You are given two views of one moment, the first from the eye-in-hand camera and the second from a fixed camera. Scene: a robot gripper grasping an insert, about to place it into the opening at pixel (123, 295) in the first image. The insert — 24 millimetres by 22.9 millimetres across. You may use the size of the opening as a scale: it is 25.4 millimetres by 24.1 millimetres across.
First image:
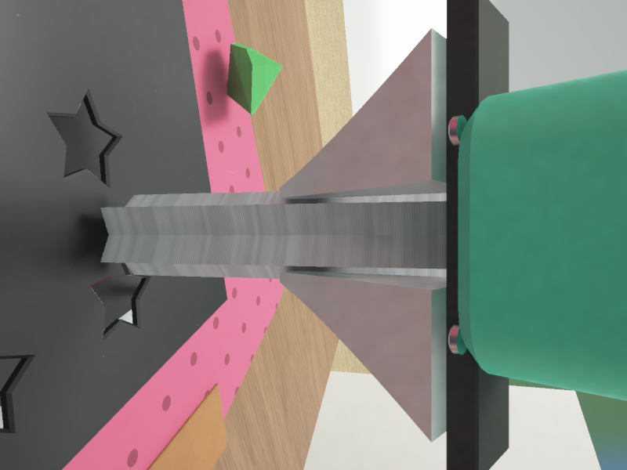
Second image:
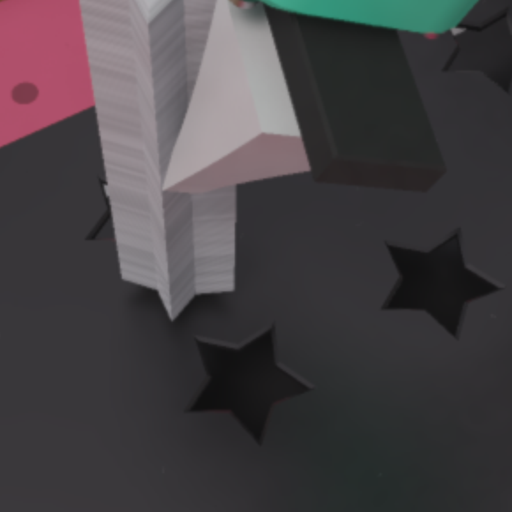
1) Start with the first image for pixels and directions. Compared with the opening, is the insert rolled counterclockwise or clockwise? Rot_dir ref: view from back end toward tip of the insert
clockwise
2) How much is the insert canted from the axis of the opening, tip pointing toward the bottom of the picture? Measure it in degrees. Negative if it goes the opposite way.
0
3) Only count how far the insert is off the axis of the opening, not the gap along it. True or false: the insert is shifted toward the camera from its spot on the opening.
True
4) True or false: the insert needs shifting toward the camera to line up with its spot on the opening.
False
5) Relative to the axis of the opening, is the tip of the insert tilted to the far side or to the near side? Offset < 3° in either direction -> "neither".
neither
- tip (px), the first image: [122, 234]
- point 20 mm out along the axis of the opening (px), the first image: [181, 297]
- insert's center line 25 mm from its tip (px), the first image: [198, 234]
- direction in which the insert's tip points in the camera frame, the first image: [-0.96, 0.00, 0.26]
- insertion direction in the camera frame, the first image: [-0.96, 0.00, 0.26]
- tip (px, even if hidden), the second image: [180, 271]
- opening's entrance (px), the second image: [143, 212]
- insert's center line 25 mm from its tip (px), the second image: [176, 211]
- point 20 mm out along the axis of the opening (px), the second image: [137, 163]
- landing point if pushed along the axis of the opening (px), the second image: [180, 279]
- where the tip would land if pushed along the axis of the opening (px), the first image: [111, 234]
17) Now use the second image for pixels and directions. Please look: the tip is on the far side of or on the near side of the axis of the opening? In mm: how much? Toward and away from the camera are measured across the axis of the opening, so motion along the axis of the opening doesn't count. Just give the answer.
17.9 mm to the near side
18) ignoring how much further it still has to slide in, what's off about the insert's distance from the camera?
it's too close
